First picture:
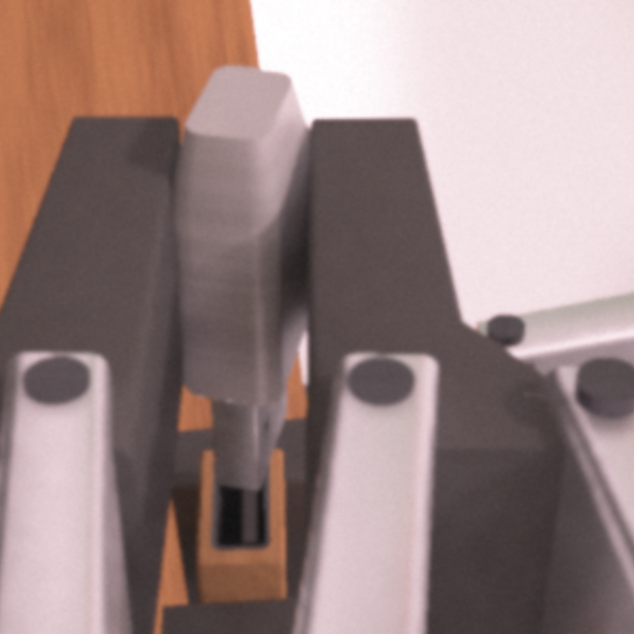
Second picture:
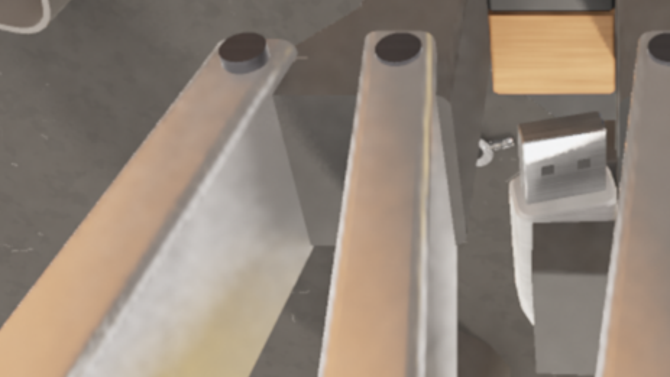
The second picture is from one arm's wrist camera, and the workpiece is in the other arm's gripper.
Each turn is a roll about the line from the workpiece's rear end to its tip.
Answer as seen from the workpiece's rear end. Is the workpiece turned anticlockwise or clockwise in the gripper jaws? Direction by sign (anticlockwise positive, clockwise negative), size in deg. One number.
-12

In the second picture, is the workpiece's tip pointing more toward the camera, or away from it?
toward

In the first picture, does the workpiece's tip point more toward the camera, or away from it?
away
